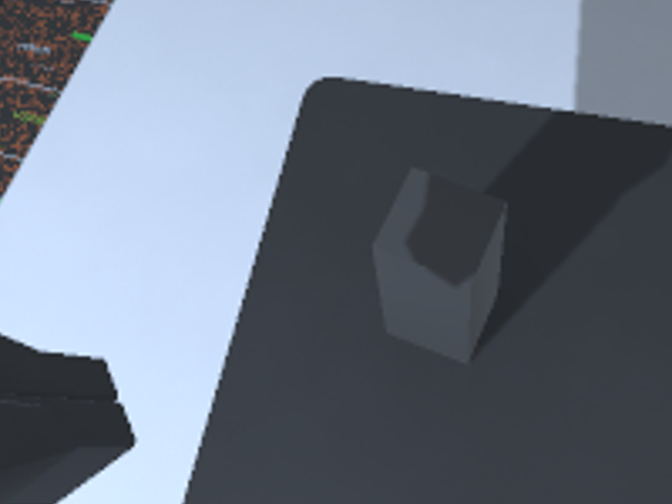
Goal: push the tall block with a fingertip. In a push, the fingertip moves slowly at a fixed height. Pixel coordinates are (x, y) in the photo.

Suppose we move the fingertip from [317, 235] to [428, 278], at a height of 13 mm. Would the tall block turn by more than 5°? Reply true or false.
true
